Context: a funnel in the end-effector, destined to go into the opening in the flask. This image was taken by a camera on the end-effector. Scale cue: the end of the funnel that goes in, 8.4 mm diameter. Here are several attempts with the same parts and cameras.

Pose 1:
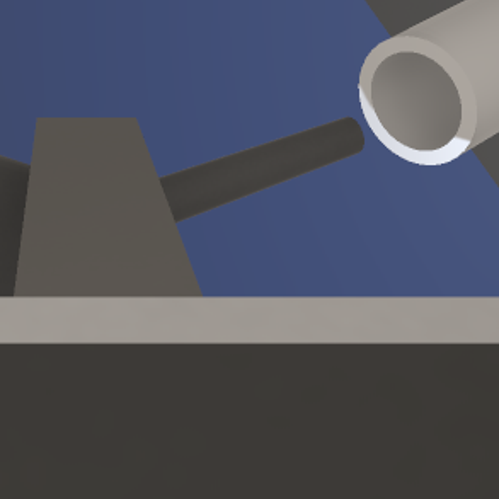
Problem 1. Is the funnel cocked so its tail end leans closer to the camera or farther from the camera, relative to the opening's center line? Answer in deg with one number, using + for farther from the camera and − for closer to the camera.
7
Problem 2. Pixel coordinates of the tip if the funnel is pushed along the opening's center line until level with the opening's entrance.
(395, 110)
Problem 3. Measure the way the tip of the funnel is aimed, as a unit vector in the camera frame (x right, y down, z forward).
[0.92, -0.33, 0.20]

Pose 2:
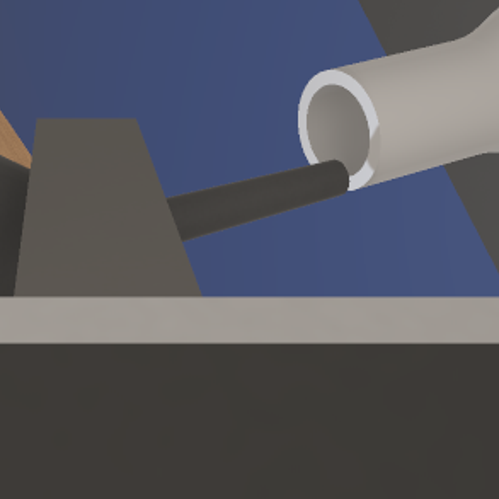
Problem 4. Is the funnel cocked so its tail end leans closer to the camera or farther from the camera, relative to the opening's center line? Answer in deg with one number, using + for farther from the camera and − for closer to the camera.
-2
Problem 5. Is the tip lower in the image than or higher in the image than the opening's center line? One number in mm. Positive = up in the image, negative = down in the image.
-8.3
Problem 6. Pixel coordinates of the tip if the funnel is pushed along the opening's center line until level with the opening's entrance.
(371, 168)
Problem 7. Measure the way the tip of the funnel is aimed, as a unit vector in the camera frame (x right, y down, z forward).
[0.92, -0.24, 0.31]

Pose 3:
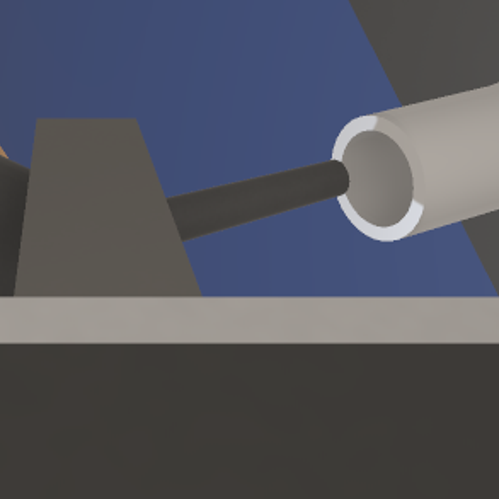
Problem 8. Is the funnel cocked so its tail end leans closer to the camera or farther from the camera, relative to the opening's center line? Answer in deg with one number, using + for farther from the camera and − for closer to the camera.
0
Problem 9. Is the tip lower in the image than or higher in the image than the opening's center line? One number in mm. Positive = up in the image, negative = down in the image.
2.1
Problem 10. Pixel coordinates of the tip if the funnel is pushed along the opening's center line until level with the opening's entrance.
(369, 168)
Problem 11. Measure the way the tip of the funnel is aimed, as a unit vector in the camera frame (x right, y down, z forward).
[0.92, -0.24, 0.31]

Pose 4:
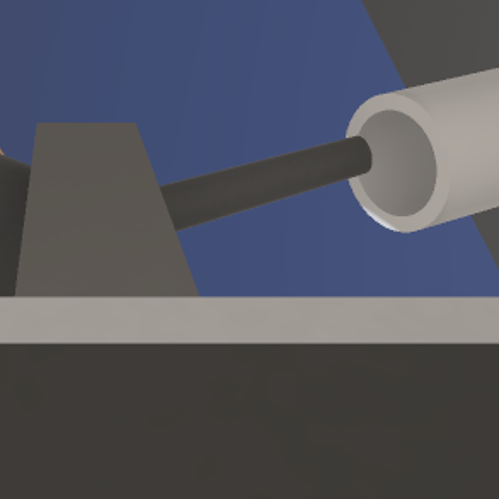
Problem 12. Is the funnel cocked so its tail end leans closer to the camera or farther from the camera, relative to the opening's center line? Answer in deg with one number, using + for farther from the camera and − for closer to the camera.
9
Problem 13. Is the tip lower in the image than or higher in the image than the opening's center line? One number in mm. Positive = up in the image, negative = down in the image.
2.9
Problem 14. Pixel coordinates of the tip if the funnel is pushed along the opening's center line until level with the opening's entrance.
(372, 151)
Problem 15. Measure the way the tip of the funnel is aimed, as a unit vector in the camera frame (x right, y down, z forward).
[0.95, -0.27, 0.16]

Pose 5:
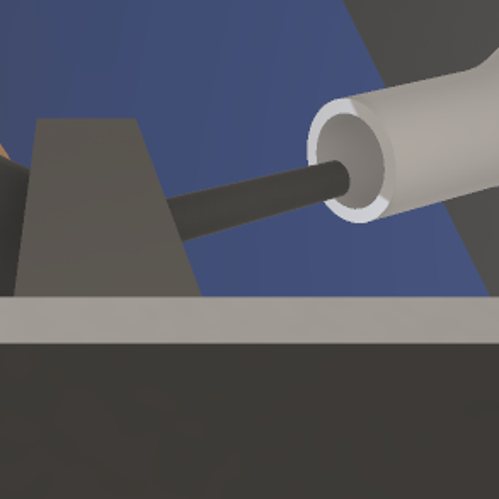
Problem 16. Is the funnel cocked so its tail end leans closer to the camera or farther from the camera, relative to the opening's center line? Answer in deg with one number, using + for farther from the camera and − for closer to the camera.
0
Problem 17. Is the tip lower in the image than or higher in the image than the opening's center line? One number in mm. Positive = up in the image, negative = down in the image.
-2.5
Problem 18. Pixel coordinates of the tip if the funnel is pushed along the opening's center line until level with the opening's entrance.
(359, 172)
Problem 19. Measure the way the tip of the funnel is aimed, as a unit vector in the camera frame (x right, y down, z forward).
[0.92, -0.23, 0.31]

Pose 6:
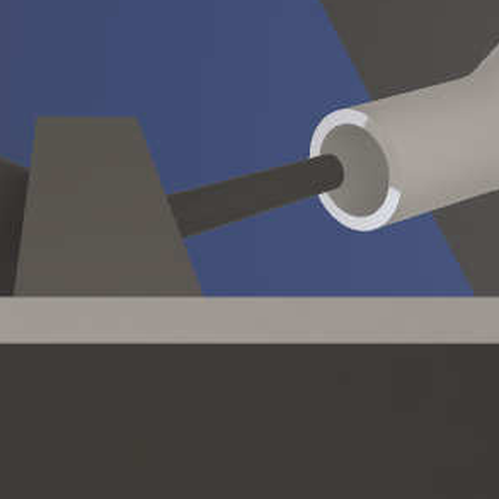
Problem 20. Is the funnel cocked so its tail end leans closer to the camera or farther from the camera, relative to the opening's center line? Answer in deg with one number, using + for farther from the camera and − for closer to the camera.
0
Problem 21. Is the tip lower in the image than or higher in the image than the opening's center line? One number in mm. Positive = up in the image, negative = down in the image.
1.0
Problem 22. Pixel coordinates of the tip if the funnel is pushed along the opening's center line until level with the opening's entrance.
(361, 162)
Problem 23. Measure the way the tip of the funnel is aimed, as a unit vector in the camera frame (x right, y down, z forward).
[0.90, -0.26, 0.34]

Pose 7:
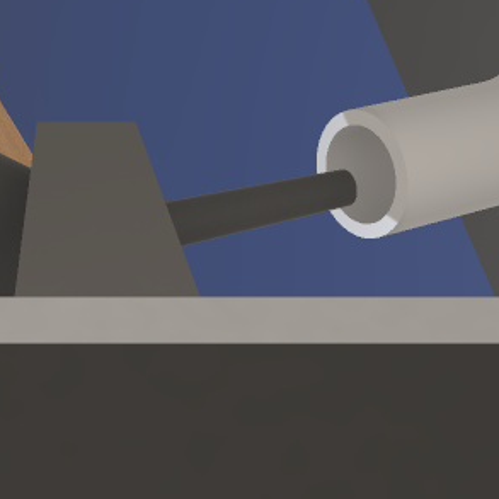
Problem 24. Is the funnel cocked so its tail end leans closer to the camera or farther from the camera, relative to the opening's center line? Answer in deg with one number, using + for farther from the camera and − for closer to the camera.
1
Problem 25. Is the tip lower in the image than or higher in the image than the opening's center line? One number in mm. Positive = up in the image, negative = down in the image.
-1.6
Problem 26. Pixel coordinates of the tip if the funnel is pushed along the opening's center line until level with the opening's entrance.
(360, 183)
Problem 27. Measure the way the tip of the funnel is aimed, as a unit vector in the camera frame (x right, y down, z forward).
[0.94, -0.20, 0.27]

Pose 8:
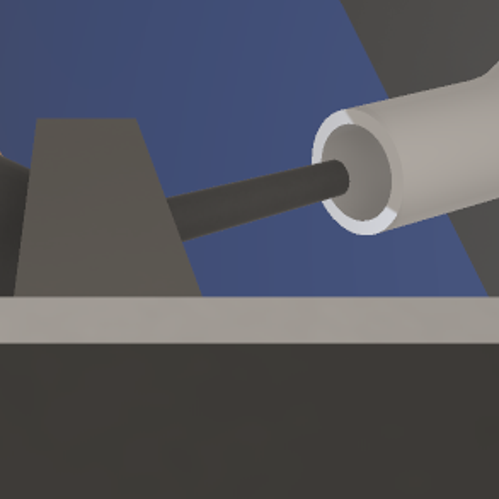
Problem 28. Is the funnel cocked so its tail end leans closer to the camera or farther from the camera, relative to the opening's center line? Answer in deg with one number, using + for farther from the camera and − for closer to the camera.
0
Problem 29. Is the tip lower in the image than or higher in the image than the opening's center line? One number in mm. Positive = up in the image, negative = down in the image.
0.0
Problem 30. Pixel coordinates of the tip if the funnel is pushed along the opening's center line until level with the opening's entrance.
(354, 172)
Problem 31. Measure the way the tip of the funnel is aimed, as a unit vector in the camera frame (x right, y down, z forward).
[0.92, -0.24, 0.31]
